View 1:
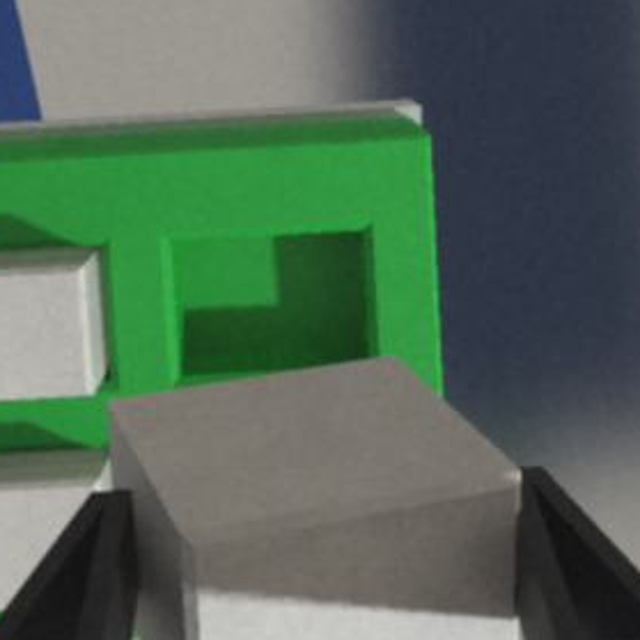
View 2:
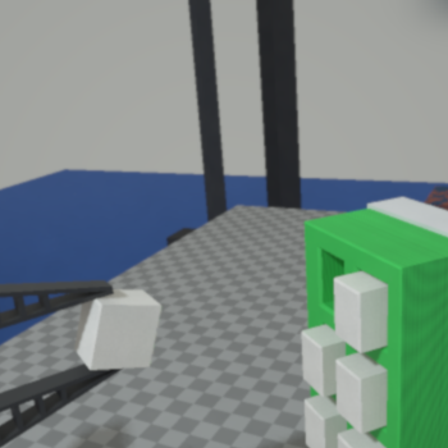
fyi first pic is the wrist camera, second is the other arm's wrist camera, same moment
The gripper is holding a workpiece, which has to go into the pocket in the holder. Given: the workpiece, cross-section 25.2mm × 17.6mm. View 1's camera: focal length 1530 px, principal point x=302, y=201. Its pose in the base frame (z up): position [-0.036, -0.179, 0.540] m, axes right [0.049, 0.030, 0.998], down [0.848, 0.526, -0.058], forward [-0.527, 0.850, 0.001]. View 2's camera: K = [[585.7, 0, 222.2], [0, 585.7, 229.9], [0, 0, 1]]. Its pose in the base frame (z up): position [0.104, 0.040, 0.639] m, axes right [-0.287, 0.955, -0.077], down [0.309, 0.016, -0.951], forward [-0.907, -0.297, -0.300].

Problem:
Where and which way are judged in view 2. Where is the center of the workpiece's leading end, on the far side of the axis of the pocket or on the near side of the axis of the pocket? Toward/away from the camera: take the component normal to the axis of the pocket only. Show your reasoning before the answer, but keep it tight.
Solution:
Leading end at x=147, y=327, pocket at x=330, y=284
Gap along the axis ≈ 83.2 mm
Pushed straight in, it lands at x=329, y=283
Its miss has a component of 1.4 px to the far side
Scale that way ≈ 1.09 px/mm
Offset = 1.4 / 1.09 = 1.3 mm
Answer: Far side
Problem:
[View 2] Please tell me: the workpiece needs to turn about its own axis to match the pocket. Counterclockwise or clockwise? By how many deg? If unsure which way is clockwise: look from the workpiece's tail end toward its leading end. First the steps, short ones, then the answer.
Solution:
Across its leading end, its midline runs from x=142, y=355 to x=153, y=299
Matched to the pocket, that would run from x=142, y=355 to x=153, y=299
So it's rolled about 0°
Answer: 0°
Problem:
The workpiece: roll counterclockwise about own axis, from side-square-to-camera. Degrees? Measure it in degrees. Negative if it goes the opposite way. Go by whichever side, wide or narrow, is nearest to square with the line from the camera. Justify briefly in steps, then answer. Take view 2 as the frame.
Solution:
Across its leading end, its midline runs from x=142, y=355 to x=153, y=299
Square to the camera, that would run from x=147, y=358 to x=148, y=297
So it's rolled about 22° clockwise
Answer: -22
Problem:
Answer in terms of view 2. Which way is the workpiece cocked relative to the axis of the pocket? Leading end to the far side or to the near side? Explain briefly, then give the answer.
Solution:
If it were straight, the workpiece would be seen about 80° from end-on
It's seen about 63° from end-on
Its tail end leans 80 - 63 = 17° to the near side, so its leading end points to the far side
Answer: Far side
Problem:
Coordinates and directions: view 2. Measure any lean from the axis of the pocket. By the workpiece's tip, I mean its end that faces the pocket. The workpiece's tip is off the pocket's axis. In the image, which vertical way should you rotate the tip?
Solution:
Up
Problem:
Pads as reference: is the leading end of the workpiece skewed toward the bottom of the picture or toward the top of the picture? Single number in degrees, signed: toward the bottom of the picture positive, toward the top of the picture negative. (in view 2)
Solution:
18
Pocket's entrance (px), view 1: x=270, y=305
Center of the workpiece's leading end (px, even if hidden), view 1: x=255, y=469
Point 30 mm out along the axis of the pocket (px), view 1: x=267, y=351
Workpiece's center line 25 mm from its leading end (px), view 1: x=360, y=615
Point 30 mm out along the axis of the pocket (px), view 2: x=269, y=299
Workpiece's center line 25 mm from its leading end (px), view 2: x=87, y=328
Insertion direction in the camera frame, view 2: [0.93, -0.18, 0.33]
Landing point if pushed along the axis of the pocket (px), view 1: x=269, y=295
